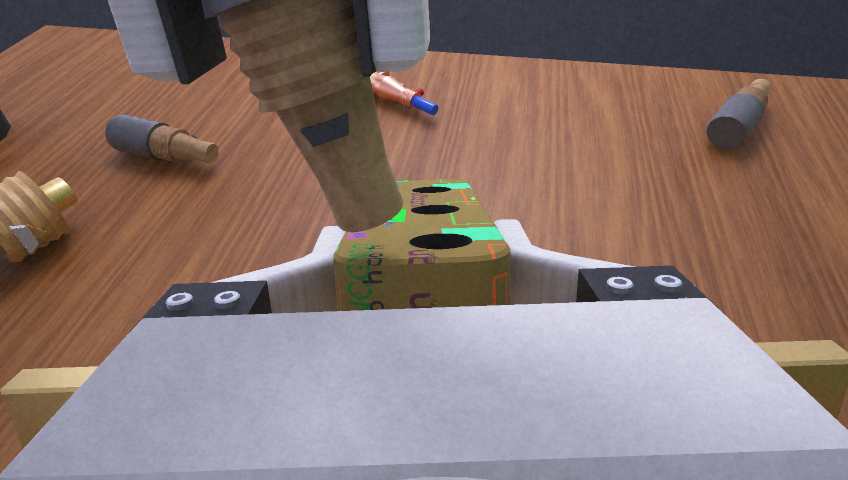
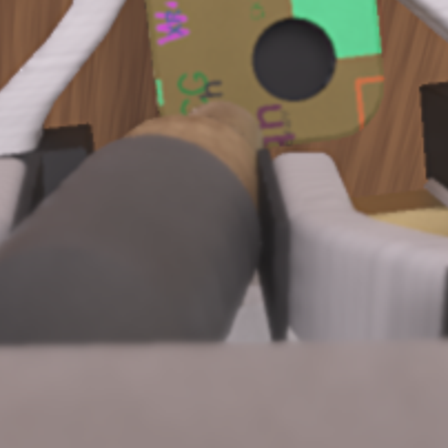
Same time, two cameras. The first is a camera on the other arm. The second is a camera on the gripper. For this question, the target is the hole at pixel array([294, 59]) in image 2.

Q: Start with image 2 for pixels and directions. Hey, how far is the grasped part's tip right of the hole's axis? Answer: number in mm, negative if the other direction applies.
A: -11.1

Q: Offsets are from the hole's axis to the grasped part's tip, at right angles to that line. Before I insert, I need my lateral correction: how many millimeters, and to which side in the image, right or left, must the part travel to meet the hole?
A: 11.1 mm, right

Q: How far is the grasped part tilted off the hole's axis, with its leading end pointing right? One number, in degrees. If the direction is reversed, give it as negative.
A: +14

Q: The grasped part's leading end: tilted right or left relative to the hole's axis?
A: right

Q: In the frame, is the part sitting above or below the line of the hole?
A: Below

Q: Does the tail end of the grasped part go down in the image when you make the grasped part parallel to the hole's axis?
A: no

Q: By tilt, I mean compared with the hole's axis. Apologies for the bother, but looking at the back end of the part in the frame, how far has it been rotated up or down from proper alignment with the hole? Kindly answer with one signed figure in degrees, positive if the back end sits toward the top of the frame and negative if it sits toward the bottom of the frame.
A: -14°
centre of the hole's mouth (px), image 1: (440, 240)
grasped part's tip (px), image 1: (371, 214)
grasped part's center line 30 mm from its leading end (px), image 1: (303, 43)
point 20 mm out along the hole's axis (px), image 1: (437, 138)
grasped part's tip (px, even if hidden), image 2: (221, 142)
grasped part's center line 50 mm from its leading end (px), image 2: (128, 276)
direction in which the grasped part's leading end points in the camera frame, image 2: [0.25, -0.30, 0.92]
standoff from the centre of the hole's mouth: 7.9 mm
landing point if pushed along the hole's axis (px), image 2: (218, 140)
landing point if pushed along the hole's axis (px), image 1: (373, 258)

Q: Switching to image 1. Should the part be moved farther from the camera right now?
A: Yes

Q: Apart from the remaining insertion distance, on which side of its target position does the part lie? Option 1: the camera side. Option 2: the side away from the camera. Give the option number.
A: 1
